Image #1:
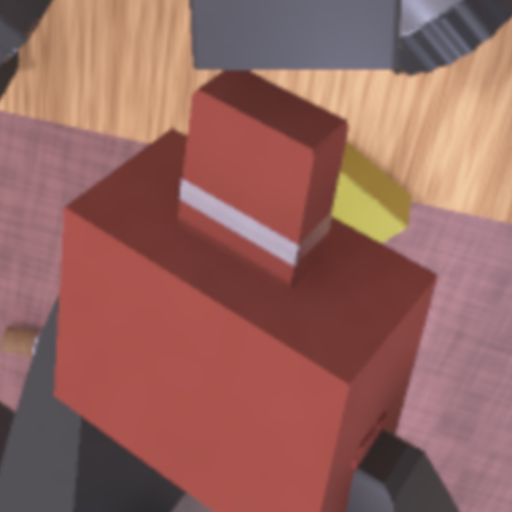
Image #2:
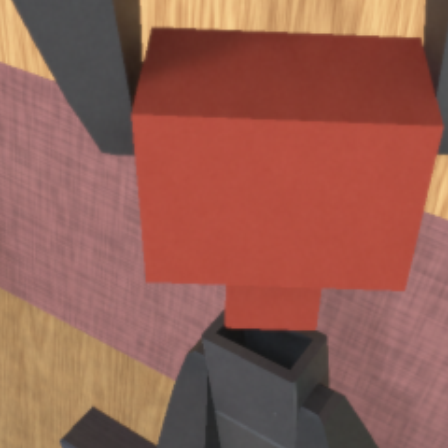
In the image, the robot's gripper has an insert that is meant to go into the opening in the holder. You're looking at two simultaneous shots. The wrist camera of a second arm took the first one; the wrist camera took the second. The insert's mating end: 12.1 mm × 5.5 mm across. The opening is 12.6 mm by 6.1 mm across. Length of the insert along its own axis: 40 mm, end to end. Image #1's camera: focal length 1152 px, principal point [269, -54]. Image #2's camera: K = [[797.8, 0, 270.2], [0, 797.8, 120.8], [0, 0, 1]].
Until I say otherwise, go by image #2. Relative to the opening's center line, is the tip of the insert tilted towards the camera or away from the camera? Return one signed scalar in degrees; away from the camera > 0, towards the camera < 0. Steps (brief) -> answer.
If it were straight, the insert would be seen about 42° from end-on
It's seen about 37° from end-on
Its tail end leans 42 - 37 = 5° towards the camera, so its tip points away from the camera
Answer: 5

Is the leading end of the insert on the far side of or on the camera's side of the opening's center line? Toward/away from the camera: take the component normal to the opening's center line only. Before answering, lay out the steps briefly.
Image #2: tip at [270, 313], opening at [264, 336]
Image #1: tip at [271, 104], opening at [295, 36]
Let g be the gap along the axis, d the offset away from image #2's camera, and s the offset to the right in image #2
s ≈ 1.2 mm
In image #2 it looks 2.9 mm out along the axis: 0.65 g + 0.76 d - 0.01 s = 2.9
In image #1 it looks 5.6 mm out along the axis: 0.83 g - 0.44 d - 0.35 s = 5.6
Solving: g = 6.4 mm, d = -1.6 mm
Answer: camera's side

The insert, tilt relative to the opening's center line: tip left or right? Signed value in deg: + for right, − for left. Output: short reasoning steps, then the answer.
Tip at [270, 313]
30 mm back along its center line: [282, 145]
If it were straight, that would be at [253, 131]
The difference has a component of 27.2 px right
At about 8.89 px/mm, that's 27.2 / 8.89 = 3.1 mm
Its tail end leans asin(3.1 / 30) = 6° that way, so its tip points left
Answer: -6

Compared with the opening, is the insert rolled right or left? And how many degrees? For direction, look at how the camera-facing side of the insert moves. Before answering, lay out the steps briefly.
Across its tip, its midline runs from [228, 311] to [313, 314]
Matched to the opening, that would run from [236, 293] to [306, 333]
So it's rolled about 33° right
Answer: right, 33°

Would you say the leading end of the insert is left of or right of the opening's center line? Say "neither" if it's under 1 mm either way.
right

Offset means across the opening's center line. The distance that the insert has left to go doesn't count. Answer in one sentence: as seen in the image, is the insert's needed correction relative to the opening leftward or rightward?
Its needed correction is leftward.

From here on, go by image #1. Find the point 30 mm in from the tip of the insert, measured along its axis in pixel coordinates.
[231, 357]

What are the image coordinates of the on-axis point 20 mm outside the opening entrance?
[296, 224]

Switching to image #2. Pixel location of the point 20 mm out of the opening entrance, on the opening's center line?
[252, 230]

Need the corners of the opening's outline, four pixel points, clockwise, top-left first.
[240, 305], [313, 339], [290, 370], [215, 333]

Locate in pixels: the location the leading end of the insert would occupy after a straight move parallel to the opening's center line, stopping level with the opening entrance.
[273, 344]

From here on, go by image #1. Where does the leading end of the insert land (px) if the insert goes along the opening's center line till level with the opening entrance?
[270, 39]

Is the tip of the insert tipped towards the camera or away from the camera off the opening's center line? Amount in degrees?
away, 1°
